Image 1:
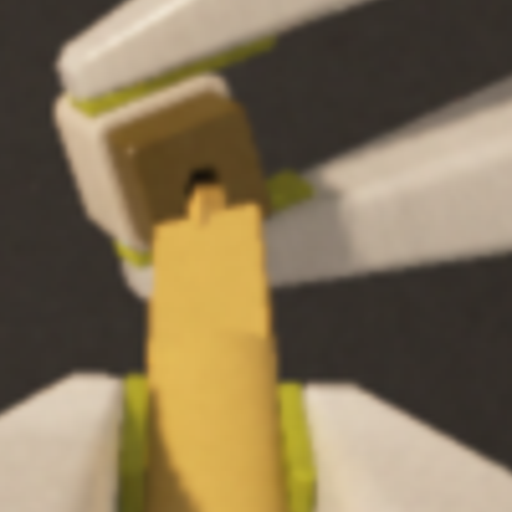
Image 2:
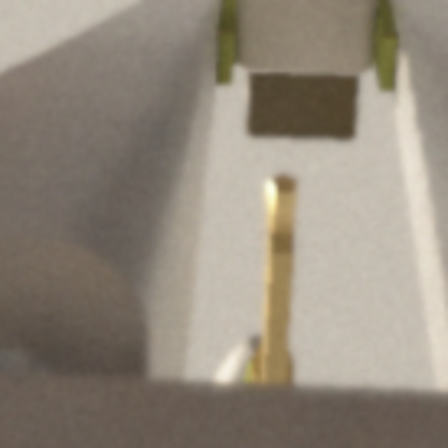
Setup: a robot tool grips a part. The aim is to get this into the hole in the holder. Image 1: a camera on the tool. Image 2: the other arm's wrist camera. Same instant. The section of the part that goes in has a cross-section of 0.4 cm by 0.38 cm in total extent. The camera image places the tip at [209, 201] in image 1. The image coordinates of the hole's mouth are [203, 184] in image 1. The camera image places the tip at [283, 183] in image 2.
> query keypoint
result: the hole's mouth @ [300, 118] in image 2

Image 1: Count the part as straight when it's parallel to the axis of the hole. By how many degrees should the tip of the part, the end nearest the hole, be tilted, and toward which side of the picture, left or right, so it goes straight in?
19.4° to the left
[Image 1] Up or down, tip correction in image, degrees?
Down 5.8°
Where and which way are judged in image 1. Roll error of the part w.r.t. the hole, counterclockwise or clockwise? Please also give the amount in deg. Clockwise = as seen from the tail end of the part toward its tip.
Hard to tell from this view: somewhere between 27.0° clockwise and 8.0° counterclockwise. I'd look again from closer, or from another side.
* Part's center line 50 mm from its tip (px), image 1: [212, 408]
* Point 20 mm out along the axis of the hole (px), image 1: [269, 228]
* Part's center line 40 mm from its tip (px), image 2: [274, 362]
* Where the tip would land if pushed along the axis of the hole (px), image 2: [286, 109]
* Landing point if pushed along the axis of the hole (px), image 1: [176, 179]
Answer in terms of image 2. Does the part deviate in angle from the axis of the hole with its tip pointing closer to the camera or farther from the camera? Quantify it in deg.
Closer, 20.2°
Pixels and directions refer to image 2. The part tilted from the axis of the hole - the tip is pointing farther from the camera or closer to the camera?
Closer
